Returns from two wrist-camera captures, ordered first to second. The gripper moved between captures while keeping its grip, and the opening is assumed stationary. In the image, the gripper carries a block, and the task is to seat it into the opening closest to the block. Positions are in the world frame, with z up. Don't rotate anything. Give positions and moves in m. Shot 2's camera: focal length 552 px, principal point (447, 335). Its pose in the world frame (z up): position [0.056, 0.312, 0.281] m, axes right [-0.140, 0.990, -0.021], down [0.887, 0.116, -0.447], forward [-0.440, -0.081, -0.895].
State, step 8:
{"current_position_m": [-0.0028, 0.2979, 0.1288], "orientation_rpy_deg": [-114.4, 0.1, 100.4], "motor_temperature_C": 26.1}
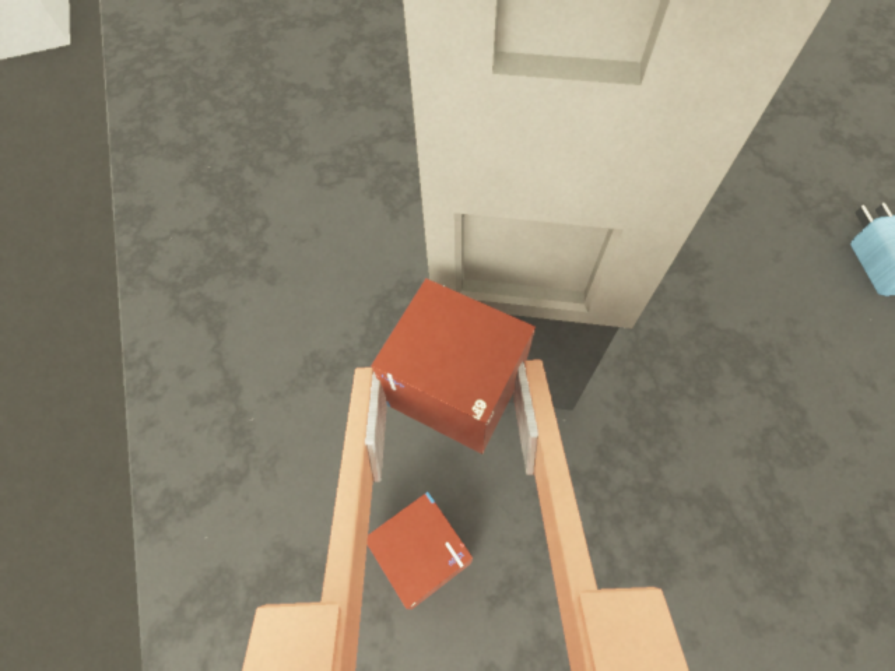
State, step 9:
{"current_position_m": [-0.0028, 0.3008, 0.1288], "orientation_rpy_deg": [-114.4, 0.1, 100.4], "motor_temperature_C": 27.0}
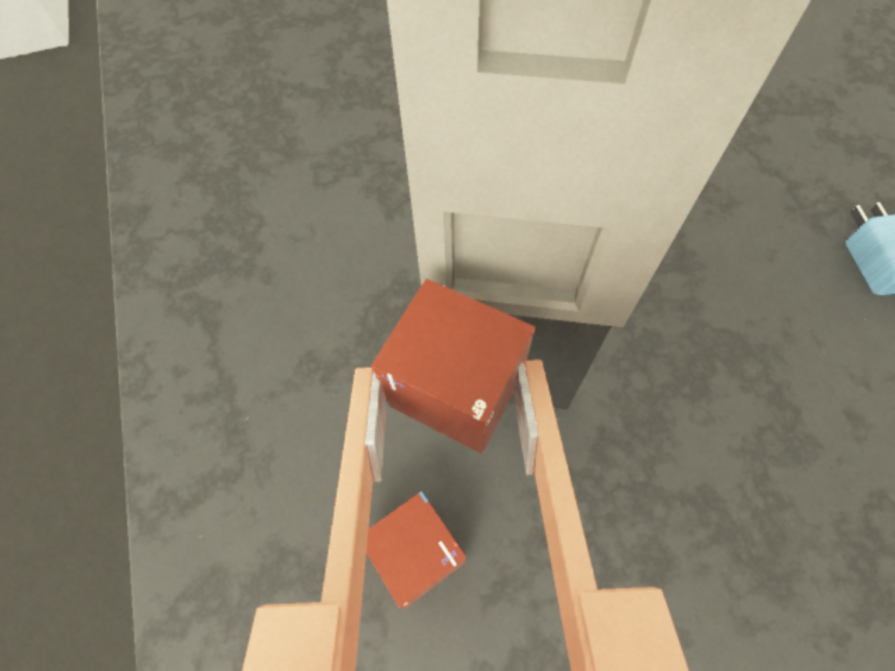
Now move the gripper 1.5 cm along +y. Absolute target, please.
[-0.0028, 0.3158, 0.1288]

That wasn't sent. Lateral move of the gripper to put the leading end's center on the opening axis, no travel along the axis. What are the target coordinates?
[-0.0028, 0.3104, 0.1442]
